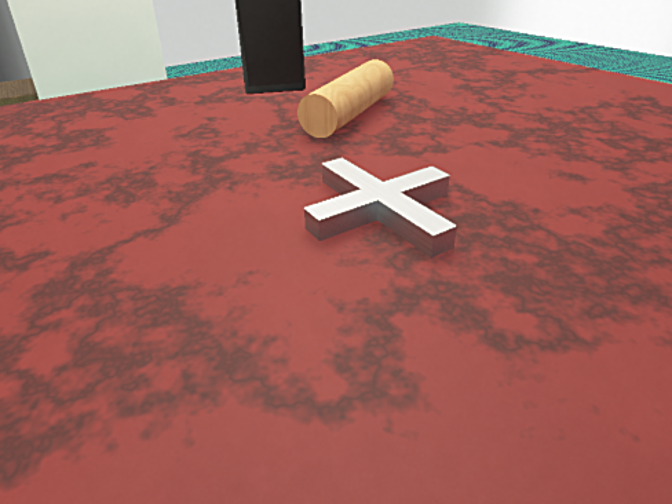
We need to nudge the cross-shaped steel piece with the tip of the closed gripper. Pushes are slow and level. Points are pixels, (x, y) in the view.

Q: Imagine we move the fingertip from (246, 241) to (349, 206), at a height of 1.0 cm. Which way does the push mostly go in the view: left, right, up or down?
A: right

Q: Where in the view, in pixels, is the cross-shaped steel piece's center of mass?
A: (380, 200)

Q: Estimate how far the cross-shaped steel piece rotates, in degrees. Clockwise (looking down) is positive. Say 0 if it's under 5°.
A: 0
